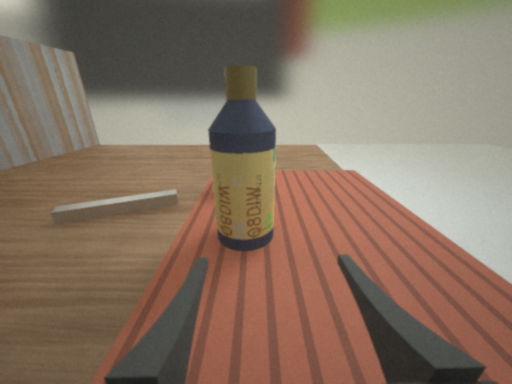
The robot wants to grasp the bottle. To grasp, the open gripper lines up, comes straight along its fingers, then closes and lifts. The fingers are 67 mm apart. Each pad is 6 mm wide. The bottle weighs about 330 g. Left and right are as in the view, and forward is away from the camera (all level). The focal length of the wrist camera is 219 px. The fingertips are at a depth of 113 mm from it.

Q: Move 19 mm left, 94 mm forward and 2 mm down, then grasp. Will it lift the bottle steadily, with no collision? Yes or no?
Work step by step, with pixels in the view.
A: Open fingertips: (208, 192) and (281, 191)
Their height above the table: 69 mm
Way in: clear.
Between the pads: nothing. They close 3 mm short of it.
Answer: No
